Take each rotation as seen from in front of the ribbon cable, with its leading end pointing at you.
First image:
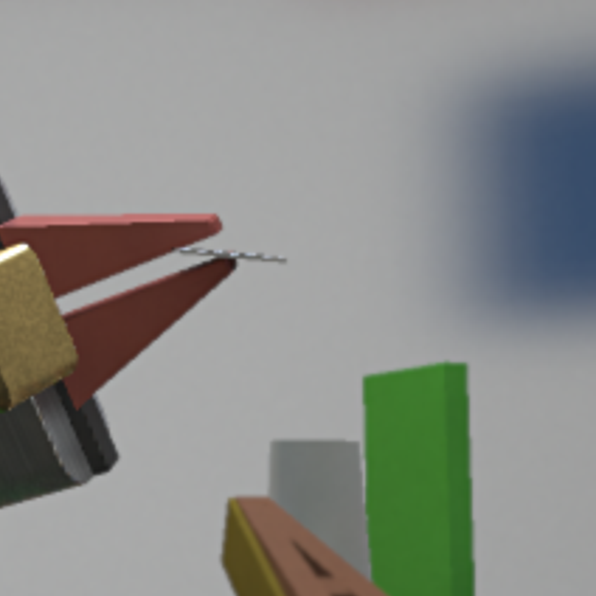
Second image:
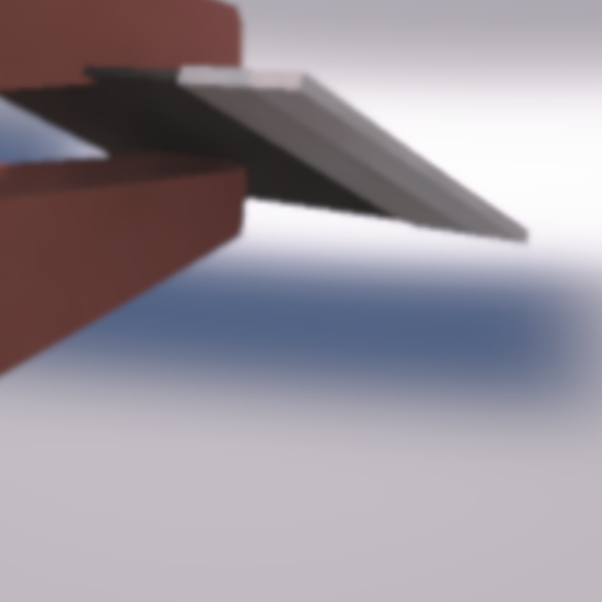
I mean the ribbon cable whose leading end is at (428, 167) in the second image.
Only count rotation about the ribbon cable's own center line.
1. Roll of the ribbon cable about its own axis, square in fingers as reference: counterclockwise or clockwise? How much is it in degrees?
Clockwise, 29°
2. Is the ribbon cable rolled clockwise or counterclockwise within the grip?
Clockwise
